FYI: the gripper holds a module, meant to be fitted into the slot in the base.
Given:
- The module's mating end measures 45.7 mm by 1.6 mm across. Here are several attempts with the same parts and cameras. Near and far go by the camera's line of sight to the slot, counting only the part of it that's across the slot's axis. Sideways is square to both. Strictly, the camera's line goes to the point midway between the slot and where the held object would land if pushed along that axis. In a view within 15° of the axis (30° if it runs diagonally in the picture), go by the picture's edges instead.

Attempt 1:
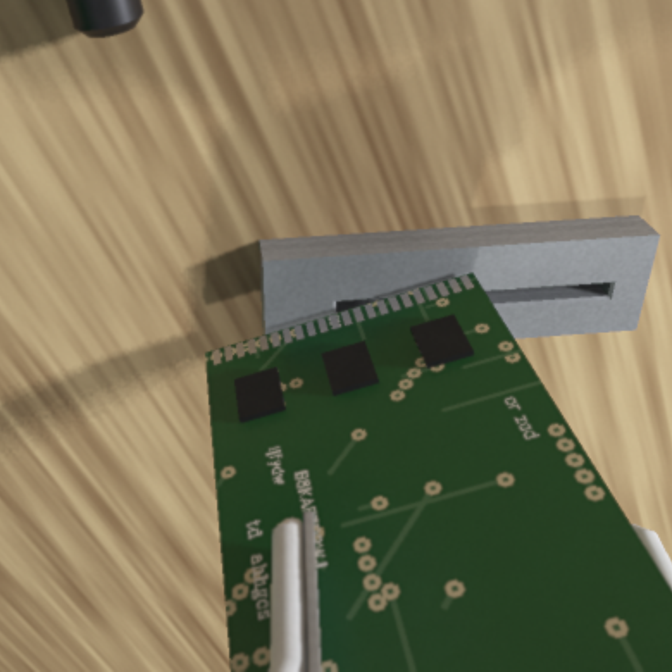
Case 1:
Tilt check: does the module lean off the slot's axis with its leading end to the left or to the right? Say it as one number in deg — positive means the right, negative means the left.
-1
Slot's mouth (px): (474, 300)
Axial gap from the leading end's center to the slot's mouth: 2 mm

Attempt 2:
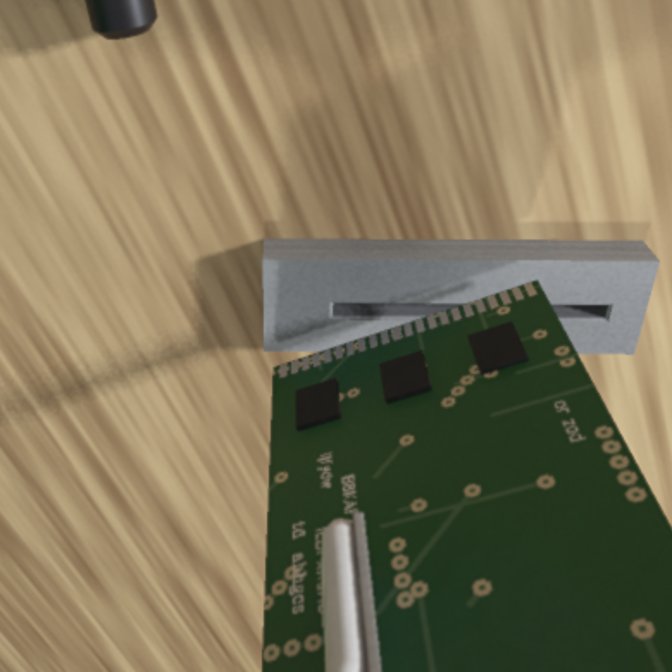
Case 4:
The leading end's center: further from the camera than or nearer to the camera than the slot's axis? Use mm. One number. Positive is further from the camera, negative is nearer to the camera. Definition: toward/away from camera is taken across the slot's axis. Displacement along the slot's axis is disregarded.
-4
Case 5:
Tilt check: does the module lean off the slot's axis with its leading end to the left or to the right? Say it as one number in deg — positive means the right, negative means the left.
0
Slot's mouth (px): (469, 312)
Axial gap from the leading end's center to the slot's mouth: 5 mm

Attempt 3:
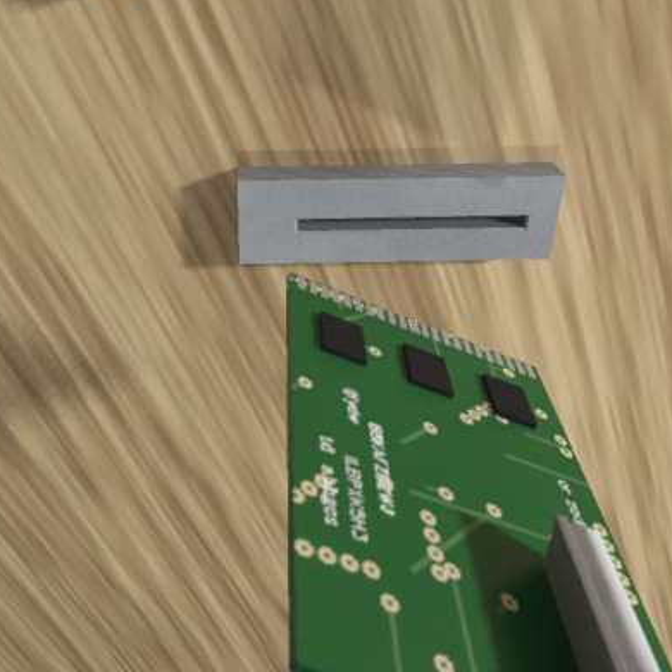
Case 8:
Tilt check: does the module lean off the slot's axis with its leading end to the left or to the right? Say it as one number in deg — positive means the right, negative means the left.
+2
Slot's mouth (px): (411, 224)
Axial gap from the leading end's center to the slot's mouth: 35 mm

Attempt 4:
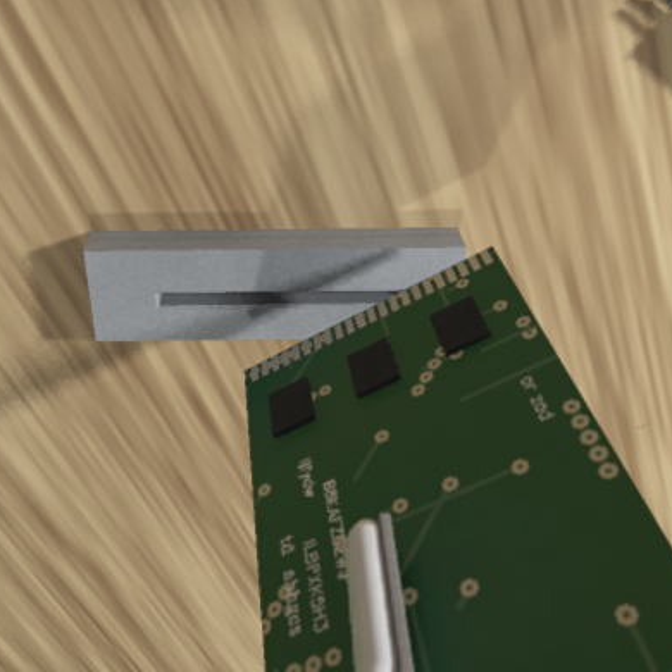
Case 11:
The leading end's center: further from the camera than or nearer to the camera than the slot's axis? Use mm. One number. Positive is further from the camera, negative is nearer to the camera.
-1
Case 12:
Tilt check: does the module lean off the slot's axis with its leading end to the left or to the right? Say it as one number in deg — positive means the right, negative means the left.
-3
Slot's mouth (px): (290, 299)
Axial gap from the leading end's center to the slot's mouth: 9 mm

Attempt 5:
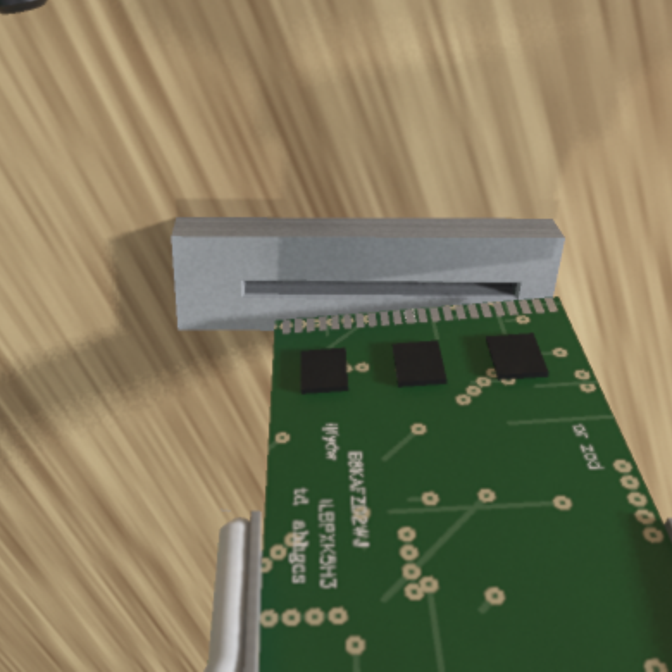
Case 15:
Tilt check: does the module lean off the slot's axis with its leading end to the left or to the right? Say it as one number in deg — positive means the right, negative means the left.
+2
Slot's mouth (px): (379, 290)
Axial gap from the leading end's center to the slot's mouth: 7 mm

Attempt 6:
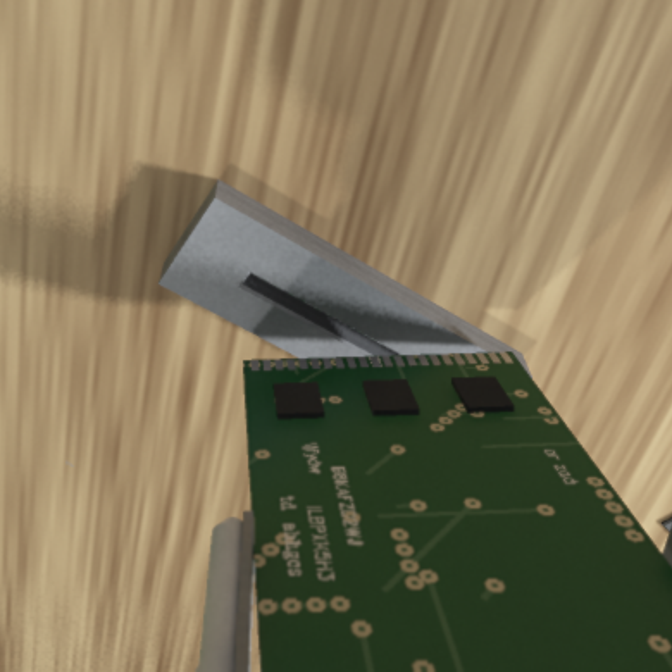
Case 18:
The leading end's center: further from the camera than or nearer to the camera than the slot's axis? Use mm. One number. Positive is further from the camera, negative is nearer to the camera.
+1
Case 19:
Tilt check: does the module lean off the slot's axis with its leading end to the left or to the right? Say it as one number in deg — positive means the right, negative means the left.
-6
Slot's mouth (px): (361, 342)
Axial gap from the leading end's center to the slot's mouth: 4 mm

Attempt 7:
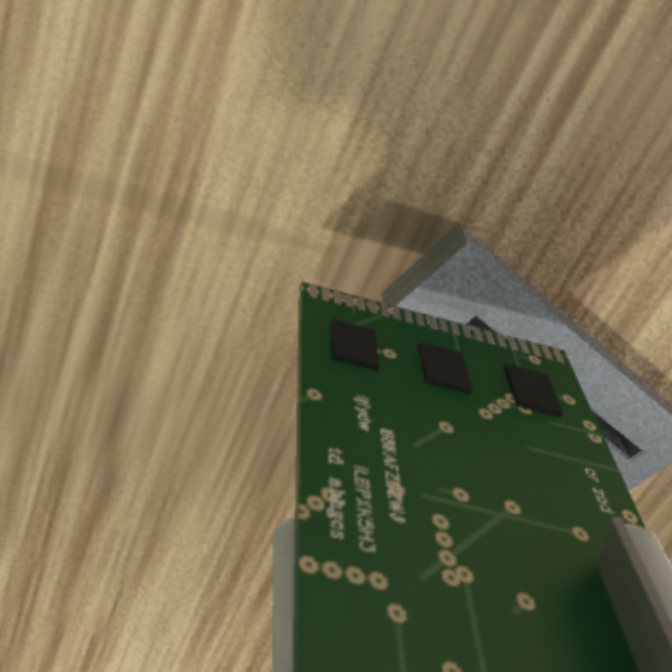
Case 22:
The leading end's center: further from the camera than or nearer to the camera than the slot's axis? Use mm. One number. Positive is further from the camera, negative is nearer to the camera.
-29
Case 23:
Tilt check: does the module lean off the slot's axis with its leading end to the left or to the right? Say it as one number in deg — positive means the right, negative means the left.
+2
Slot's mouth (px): (558, 392)
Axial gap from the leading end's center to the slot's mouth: 6 mm

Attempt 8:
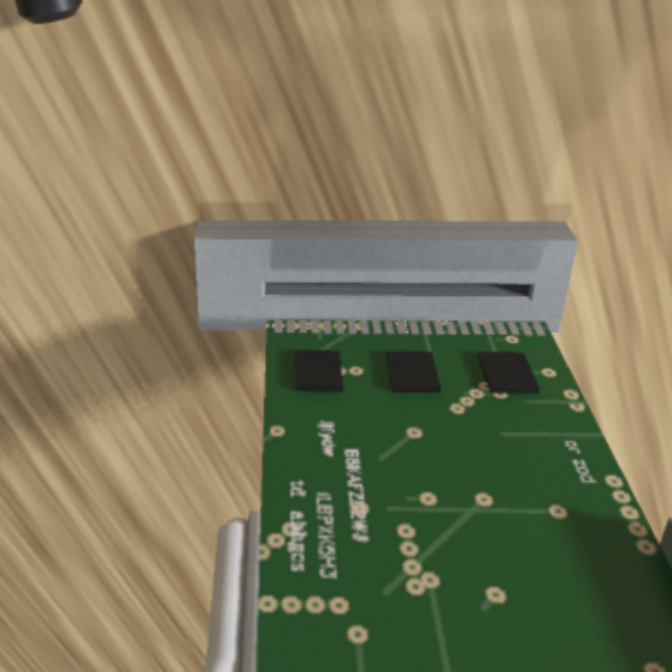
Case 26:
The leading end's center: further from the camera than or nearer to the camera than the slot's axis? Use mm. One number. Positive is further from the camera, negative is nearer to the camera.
0
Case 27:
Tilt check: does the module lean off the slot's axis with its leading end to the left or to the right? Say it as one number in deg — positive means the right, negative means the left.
0
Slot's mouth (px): (396, 291)
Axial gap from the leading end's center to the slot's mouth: 10 mm
